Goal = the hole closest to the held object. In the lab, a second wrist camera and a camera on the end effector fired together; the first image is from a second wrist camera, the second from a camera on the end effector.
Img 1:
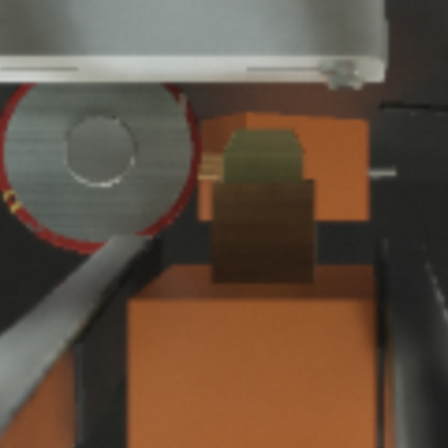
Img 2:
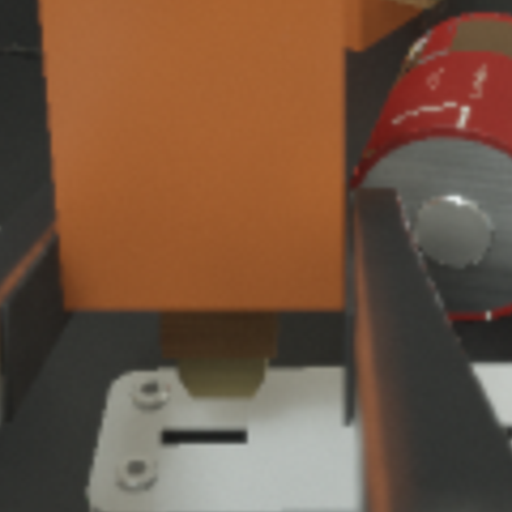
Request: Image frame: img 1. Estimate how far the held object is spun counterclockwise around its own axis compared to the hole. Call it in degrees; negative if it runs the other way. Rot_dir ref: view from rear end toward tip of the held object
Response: -2
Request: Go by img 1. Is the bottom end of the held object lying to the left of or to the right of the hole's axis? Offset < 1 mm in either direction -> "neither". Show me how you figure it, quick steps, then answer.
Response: Tip at (264, 129), hole at (287, 70)
Gap along the axis ≈ 8.0 mm
Pushed straight in, it lands at (265, 68)
Its miss has a component of 22.5 px left
Scale that way ≈ 7.66 px/mm
Offset = 22.5 / 7.66 = 2.9 mm
Final answer: left
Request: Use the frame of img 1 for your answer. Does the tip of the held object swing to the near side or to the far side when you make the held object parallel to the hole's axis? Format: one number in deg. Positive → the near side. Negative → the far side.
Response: -6
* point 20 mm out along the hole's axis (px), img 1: (285, 222)
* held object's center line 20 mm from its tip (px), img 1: (264, 283)
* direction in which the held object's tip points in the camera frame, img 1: [0.00, -1.00, 0.00]
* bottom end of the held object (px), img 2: (223, 394)
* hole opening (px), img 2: (203, 436)
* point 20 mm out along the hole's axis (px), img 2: (196, 301)
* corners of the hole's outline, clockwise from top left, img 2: (161, 429), (247, 428), (247, 443), (158, 445)
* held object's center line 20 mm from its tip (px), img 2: (217, 242)
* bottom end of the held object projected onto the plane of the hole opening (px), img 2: (225, 446)
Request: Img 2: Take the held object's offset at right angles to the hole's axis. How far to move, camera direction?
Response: 2.1 mm away from the camera.
